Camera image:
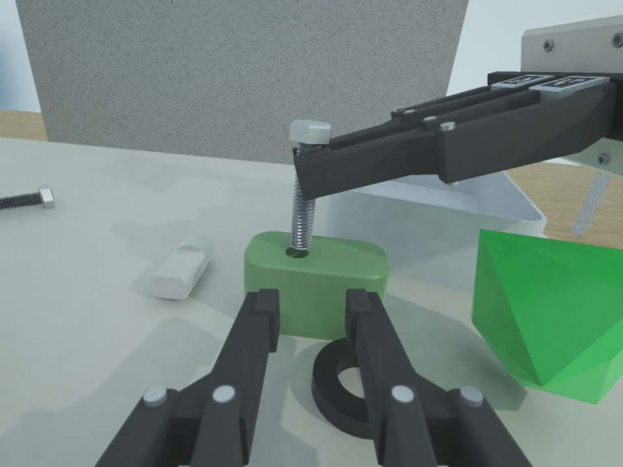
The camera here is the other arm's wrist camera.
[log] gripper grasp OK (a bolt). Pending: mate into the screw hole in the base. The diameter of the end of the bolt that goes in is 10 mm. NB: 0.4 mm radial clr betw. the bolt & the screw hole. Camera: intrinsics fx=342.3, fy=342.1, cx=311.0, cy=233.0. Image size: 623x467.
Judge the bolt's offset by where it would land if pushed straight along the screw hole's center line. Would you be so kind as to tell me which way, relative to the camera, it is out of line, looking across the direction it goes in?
Away from the camera
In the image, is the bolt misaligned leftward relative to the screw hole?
No
